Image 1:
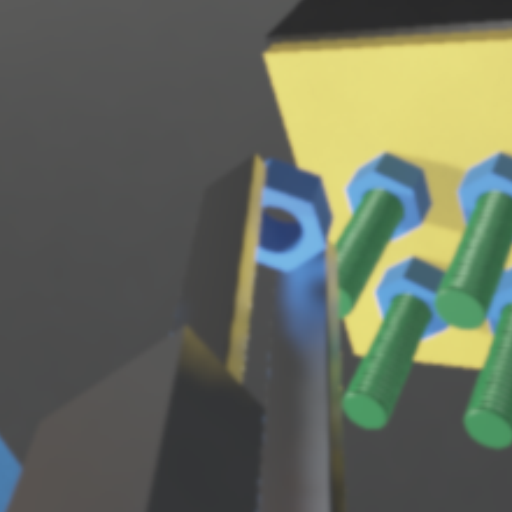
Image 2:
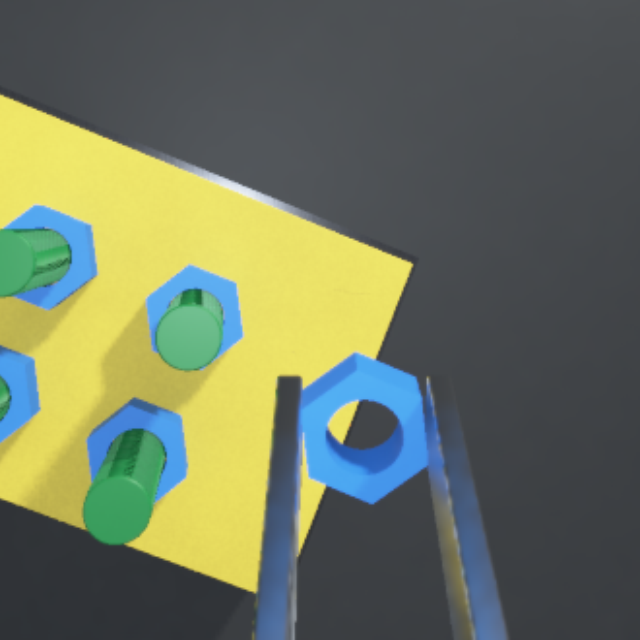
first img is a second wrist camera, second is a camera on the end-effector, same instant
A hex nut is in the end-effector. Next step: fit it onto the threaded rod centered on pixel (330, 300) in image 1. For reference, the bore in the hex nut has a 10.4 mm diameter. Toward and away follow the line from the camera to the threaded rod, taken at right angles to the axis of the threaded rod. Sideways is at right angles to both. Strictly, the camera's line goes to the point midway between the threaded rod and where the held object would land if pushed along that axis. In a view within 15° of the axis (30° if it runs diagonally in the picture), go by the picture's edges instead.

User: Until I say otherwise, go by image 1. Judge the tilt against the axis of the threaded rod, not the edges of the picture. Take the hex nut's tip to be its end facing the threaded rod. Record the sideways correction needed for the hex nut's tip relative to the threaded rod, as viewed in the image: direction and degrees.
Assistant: Right, 10°

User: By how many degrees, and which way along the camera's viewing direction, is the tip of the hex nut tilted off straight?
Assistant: 6° away from the camera

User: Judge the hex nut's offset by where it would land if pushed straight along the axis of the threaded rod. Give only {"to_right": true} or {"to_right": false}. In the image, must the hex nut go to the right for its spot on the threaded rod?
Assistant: {"to_right": true}

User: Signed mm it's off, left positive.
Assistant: 17 mm

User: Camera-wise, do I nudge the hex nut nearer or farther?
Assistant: farther

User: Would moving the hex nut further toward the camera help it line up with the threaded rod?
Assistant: No

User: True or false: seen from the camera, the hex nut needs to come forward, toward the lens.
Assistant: False
